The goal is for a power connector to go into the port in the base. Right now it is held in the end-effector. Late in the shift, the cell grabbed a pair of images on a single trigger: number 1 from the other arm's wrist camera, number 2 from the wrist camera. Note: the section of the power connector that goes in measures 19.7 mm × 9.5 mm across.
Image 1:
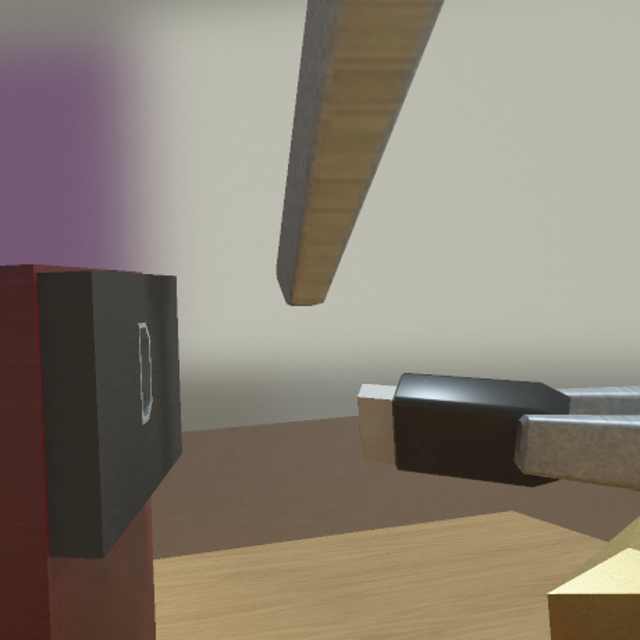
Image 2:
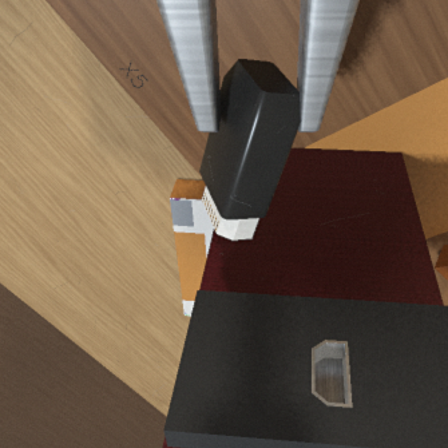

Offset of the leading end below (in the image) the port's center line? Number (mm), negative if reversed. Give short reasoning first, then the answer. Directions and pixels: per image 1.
Leading end at [363, 417], port at [145, 372]
Gap along the axis ≈ 48.6 mm
Pushed straight in, it lands at [172, 418]
Its miss has a component of 46.3 px toward the bottom of the picture
Scale that way ≈ 4.08 px/mm
Offset = 46.3 / 4.08 = 11.3 mm
Answer: 11.3

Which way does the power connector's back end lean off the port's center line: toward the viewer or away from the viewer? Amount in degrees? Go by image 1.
15 degrees toward

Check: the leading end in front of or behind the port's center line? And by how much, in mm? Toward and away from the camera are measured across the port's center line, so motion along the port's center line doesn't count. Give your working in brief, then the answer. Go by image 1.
Image 1: leading end at [363, 417], port at [145, 372]
Image 2: leading end at [224, 216], port at [330, 371]
Let g be the gap along the axis, d the offset away from image 1's camera, and s the offset downward in image 1
s ≈ 11.3 mm
In image 1 it looks 54.6 mm out along the axis: 0.98 g + 0.2 d - 0.01 s = 54.6
In image 2 it looks -35.8 mm across the axis (right is positive): -1.0 d - 0.03 s = -35.8
Solving: g = 48.6 mm, d = 35.5 mm
Answer: 35.5 mm behind

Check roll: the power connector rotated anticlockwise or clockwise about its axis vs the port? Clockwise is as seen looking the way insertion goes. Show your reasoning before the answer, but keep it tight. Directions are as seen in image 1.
Across its leading end, its midline runs from [361, 385] to [365, 448]
Matched to the port, that would run from [365, 379] to [361, 456]
So it's rolled about 28° anticlockwise
Answer: anticlockwise

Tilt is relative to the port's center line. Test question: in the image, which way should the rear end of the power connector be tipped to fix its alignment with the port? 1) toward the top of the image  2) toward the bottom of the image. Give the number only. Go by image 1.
1

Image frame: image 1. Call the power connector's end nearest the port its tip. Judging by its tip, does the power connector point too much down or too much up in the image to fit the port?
up

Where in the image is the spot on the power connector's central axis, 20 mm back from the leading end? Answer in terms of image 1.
[448, 426]

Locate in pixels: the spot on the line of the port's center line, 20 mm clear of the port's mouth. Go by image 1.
[235, 370]

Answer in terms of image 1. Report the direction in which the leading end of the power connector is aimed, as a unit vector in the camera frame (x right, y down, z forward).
[-0.87, -0.07, 0.49]

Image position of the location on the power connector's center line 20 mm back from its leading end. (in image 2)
[241, 160]

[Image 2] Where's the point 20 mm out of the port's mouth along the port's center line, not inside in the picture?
[336, 332]

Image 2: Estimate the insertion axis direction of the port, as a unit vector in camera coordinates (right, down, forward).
[0.00, 0.81, 0.59]

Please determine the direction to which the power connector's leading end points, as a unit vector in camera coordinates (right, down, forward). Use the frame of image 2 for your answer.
[-0.27, 0.80, 0.53]

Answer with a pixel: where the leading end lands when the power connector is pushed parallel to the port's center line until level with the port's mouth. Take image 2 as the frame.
[231, 321]

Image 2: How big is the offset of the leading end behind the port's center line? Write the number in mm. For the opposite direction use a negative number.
16.9
